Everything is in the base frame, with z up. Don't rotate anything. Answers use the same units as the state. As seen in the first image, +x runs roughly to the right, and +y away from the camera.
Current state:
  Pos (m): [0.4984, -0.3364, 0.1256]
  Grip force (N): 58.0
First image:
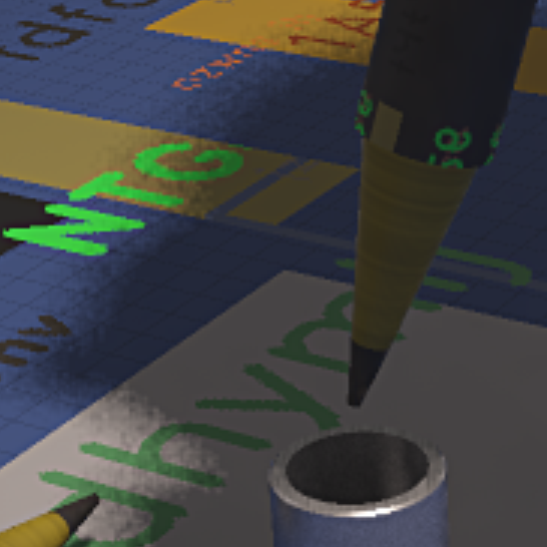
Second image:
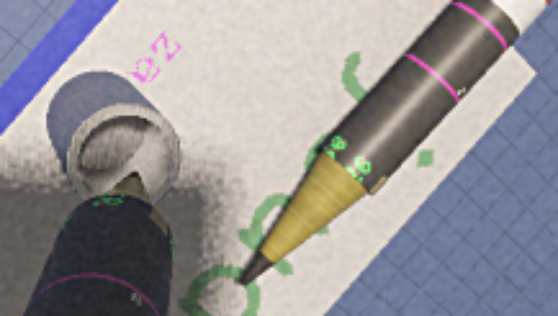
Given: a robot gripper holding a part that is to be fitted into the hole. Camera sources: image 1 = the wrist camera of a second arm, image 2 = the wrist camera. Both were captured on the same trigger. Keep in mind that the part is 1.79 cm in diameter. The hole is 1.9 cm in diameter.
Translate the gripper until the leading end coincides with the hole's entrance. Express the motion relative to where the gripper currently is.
[-0.0001, 0.0000, -0.0095]
